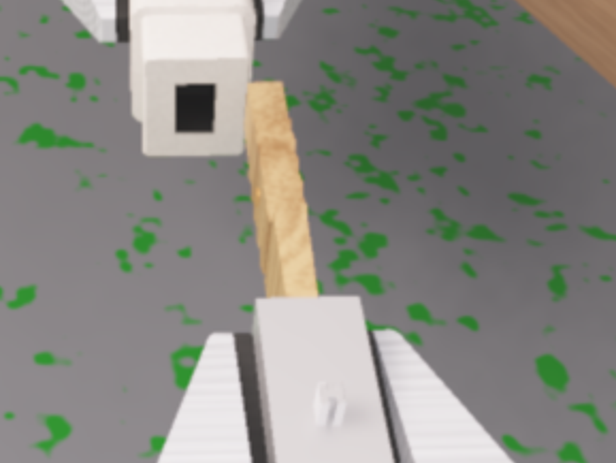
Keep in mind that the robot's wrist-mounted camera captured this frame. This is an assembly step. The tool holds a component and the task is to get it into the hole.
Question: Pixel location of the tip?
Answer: (262, 103)
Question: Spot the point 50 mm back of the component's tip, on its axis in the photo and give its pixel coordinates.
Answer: (310, 416)
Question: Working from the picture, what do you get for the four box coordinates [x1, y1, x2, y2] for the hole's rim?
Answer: [174, 83, 216, 133]
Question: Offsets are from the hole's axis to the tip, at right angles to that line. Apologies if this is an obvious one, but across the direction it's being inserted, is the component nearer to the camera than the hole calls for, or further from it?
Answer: nearer
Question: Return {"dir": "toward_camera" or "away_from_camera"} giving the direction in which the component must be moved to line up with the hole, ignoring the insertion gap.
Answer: {"dir": "away_from_camera"}
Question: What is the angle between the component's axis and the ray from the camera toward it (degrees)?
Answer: 40.4°
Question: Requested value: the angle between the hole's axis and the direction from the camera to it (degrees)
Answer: 37.1°
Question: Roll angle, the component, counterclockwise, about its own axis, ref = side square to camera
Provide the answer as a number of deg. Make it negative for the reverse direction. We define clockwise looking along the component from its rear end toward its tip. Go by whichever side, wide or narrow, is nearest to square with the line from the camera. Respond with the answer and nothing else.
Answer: -11.2
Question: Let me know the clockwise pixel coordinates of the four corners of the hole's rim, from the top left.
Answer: (175, 83), (216, 83), (214, 132), (174, 133)
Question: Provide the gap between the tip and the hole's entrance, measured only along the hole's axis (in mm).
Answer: 1.7 mm
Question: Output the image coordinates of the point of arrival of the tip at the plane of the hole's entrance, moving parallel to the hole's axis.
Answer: (261, 95)
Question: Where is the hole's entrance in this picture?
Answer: (195, 108)
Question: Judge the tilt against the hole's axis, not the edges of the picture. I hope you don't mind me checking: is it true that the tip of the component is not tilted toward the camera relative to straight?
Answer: No
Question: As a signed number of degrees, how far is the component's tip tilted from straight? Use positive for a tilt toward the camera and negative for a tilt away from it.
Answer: +3.2°
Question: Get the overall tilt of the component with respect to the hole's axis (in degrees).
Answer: 3.2°
